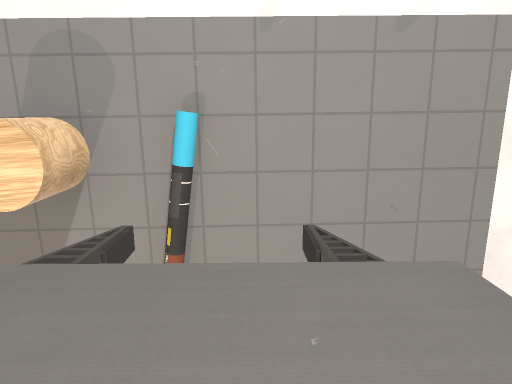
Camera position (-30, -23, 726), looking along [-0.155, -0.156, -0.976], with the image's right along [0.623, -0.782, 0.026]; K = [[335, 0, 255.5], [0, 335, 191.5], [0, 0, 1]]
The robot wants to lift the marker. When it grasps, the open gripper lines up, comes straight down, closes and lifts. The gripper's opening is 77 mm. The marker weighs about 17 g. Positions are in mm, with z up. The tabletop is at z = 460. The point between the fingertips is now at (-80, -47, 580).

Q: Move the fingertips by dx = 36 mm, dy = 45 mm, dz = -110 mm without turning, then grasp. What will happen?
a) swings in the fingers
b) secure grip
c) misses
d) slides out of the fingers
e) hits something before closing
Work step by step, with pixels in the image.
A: Open fingertips: (159, 113) and (263, 113)
Their height above the table: 10 mm
Way in: clear.
The fingers overlap it by 7 mm from their tips.
They meet a corner or a slope.
That's too steep for friction to hold.
Answer: d
